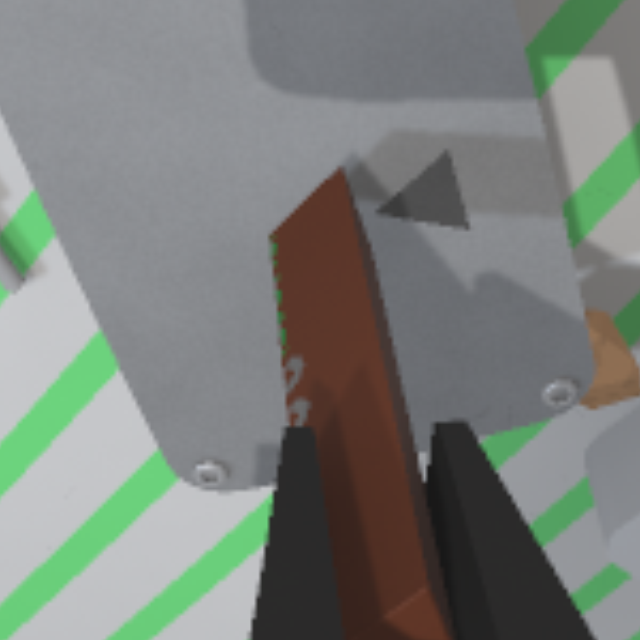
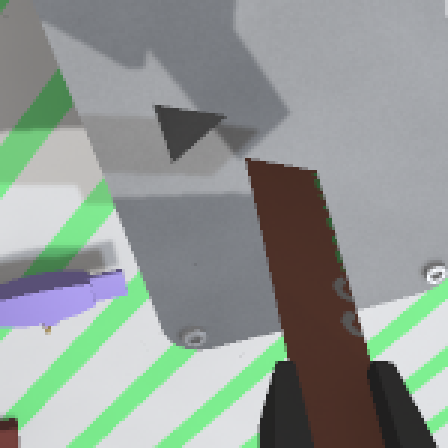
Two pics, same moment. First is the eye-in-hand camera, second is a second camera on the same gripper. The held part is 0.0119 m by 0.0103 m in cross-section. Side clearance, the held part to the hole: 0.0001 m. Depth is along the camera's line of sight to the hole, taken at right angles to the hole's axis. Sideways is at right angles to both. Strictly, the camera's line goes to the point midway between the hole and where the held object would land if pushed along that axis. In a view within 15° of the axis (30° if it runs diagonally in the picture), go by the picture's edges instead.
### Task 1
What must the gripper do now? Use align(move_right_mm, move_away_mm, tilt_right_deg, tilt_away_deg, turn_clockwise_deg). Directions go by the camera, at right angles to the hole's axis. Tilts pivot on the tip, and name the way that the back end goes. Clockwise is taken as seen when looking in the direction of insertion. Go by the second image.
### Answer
align(-10.8, -8.1, 4, -1, 1)
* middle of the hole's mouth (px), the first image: (431, 198)
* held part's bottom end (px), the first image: (327, 215)
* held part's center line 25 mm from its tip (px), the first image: (352, 353)
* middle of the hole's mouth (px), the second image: (184, 128)
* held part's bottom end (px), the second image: (273, 180)
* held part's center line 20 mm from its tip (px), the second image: (295, 270)
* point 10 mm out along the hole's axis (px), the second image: (194, 164)
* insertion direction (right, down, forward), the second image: [-0.06, -0.74, 0.67]
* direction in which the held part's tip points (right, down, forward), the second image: [0.00, -0.77, 0.64]
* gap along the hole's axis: 9.2 mm
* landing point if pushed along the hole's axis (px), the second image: (260, 146)
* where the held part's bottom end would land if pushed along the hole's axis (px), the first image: (324, 171)
